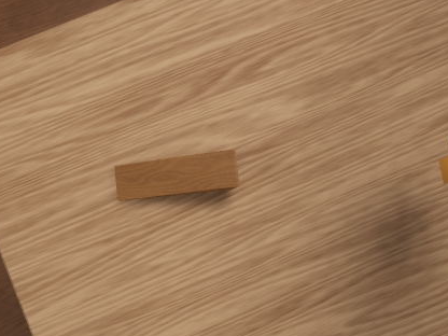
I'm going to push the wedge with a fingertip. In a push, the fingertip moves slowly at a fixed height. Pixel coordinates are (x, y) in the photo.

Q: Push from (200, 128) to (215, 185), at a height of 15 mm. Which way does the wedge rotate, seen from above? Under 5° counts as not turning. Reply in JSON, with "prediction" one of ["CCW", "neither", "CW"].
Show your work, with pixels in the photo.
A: In the photo, it goes mostly down.
The center of mass is at (190, 174).
The push's line passes right of the center of mass.
Pushing down, right of the center of mass, turns it clockwise.
Answer: {"prediction": "CW"}
